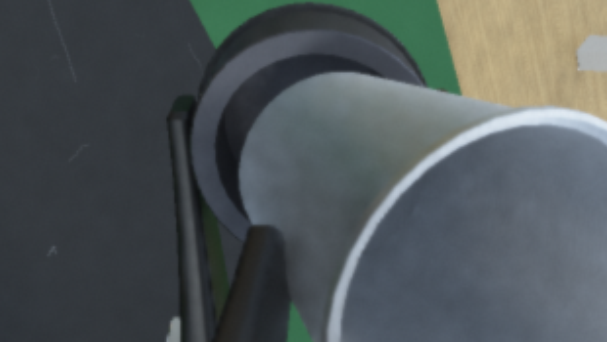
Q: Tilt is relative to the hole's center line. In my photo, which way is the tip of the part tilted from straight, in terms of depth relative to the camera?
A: Toward the camera

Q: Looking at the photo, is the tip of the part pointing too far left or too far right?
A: It's pointing too far left.

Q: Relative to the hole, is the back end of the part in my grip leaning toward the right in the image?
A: Yes

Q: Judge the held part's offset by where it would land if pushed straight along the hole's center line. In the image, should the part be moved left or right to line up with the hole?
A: Left

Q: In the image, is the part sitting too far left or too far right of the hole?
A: Right
